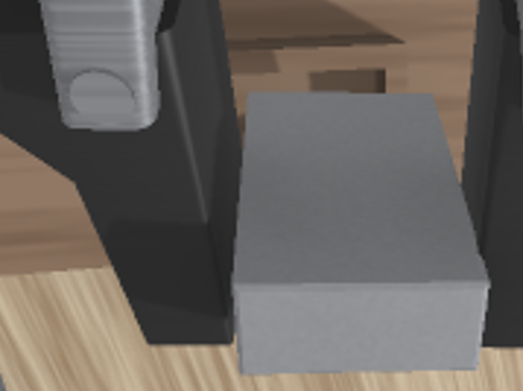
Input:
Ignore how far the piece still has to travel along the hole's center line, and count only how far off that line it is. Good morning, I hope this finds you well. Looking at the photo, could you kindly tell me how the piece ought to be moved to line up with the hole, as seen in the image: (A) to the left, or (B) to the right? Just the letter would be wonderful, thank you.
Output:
A

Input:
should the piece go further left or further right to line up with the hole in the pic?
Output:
further left

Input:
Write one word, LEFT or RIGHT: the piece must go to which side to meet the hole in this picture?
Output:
LEFT

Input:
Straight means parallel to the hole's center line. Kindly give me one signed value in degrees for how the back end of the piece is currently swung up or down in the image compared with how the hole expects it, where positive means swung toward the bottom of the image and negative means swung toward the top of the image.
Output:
+13.0°

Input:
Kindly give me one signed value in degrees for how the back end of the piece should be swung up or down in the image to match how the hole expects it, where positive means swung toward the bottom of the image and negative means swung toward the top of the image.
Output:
-13.0°

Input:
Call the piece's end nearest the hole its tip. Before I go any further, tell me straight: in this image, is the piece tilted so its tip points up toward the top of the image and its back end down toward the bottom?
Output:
Yes

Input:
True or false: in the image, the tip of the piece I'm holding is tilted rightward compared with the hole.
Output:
True
